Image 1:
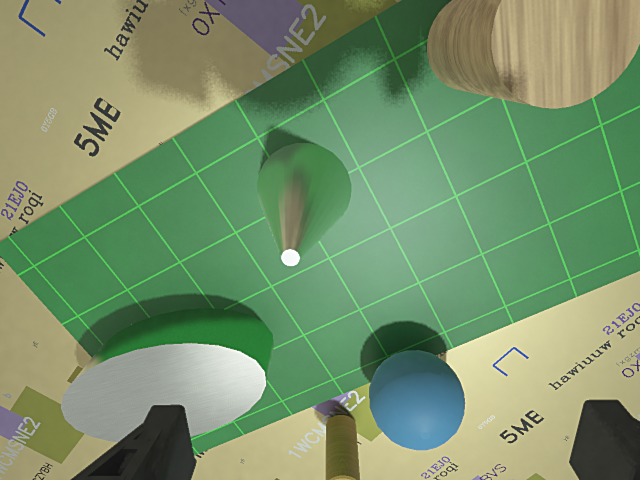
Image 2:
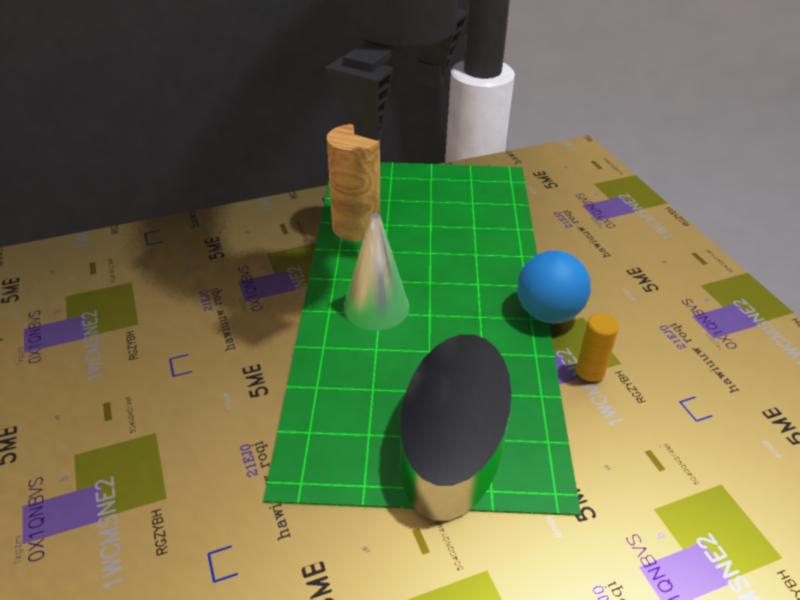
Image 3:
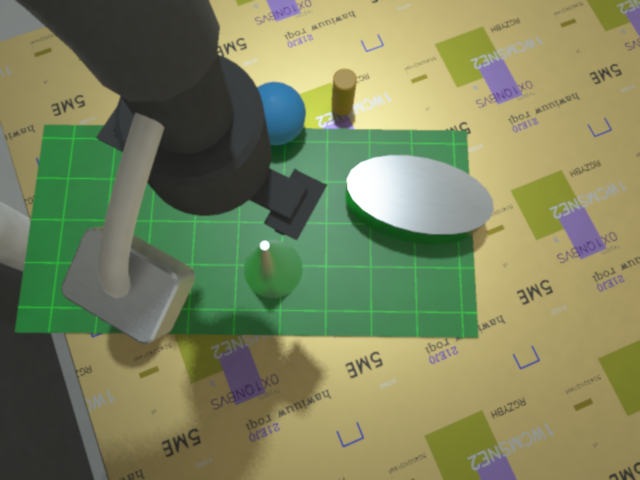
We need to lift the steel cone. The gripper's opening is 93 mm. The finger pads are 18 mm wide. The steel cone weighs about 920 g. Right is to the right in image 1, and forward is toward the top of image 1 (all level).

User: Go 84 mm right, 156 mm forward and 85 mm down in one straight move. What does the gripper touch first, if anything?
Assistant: Nothing
